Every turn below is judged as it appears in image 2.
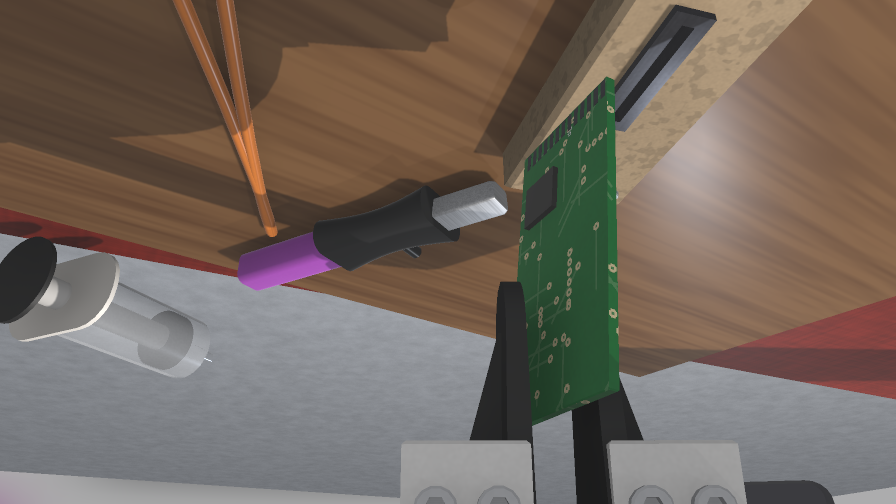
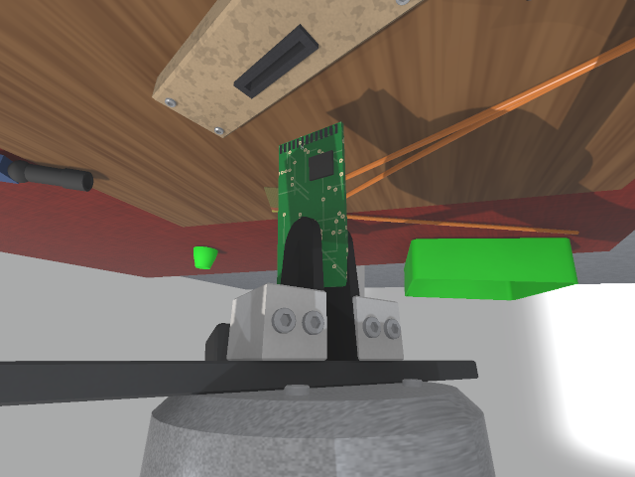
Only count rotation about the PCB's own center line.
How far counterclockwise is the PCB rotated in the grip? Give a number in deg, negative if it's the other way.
-24
